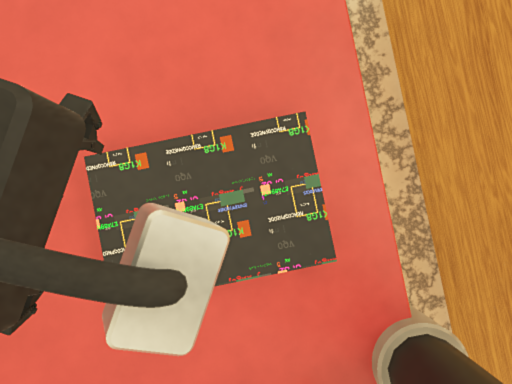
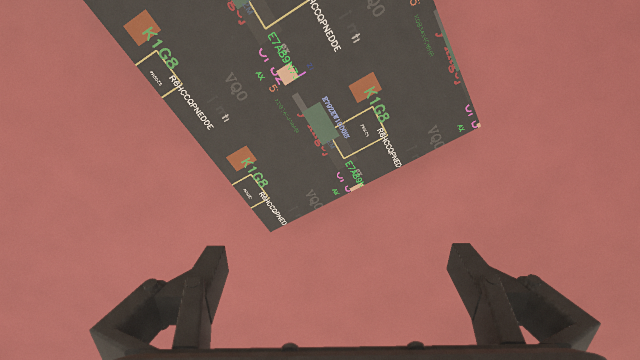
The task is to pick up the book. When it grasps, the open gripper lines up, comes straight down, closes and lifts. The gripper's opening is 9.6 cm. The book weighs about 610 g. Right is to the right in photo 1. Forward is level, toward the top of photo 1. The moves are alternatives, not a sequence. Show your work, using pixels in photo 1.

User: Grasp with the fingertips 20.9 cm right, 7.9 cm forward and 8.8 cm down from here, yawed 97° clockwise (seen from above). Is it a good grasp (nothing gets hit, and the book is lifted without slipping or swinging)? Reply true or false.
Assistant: Open fingertips: (281, 110) and (368, 150)
Their height above the table: 1.0 cm
Way in: clear.
The fingers overlap it by 1.4 cm from their tips.
They meet a corner or a slope.
That's too steep for friction to hold.
Answer: false

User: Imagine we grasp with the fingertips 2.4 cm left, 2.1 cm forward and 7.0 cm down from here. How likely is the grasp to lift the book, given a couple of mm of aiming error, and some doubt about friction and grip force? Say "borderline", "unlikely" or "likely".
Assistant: Open fingertips: (65, 235) and (99, 139)
Their height above the table: 2.8 cm
Way in: clear.
Between the pads: nothing. They close 0.4 cm short of it.
Answer: unlikely
